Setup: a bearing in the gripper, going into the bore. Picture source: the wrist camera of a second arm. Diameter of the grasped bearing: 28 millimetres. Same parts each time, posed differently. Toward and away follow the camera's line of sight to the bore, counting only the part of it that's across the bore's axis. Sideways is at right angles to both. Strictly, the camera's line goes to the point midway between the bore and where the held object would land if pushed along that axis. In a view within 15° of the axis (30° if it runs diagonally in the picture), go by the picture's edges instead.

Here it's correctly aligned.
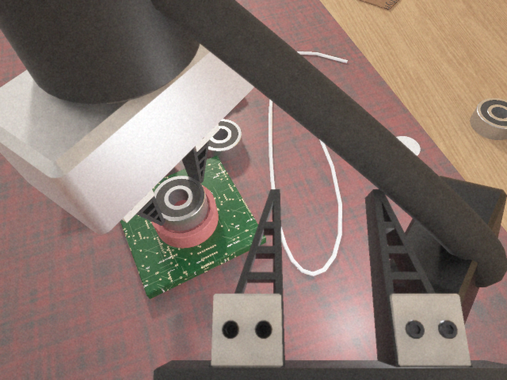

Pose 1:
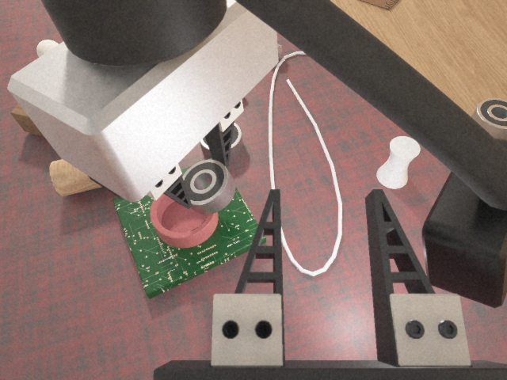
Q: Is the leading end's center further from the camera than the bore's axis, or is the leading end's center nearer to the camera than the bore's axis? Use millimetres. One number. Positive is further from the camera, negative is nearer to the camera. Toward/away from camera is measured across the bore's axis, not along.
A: +2.1
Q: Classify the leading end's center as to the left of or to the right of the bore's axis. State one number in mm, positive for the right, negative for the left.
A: +17.6
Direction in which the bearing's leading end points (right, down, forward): [0.32, 0.50, 0.81]

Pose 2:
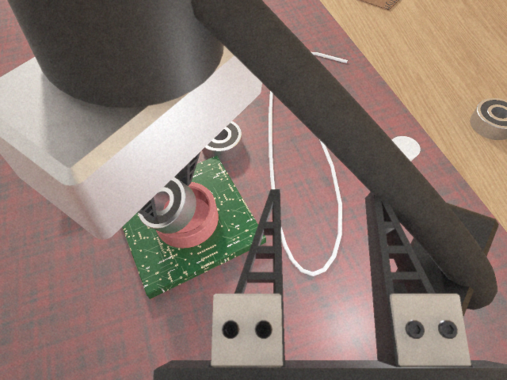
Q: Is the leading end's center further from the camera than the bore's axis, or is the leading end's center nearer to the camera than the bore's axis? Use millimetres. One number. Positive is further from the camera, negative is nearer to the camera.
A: -1.7
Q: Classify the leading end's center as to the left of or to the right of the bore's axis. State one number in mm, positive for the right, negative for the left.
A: -4.9
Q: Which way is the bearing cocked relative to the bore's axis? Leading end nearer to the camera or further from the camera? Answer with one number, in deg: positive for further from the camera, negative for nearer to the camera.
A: +3
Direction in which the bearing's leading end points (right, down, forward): [0.35, 0.35, 0.87]

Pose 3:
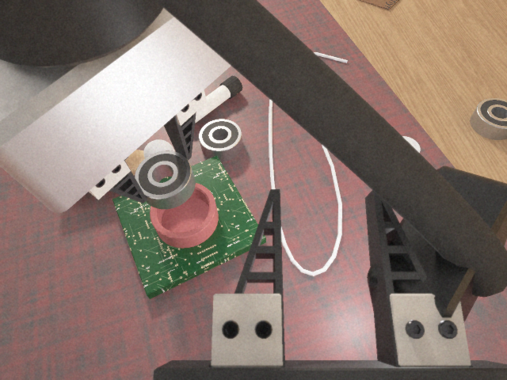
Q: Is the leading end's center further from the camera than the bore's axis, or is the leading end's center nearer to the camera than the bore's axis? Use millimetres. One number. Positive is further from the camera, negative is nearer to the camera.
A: +4.7
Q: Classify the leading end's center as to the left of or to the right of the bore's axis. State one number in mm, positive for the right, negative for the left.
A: -2.4
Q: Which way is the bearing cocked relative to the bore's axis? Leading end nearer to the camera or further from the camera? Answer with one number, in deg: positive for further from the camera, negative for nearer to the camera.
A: +3
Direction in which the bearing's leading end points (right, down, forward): [0.06, 0.50, 0.86]
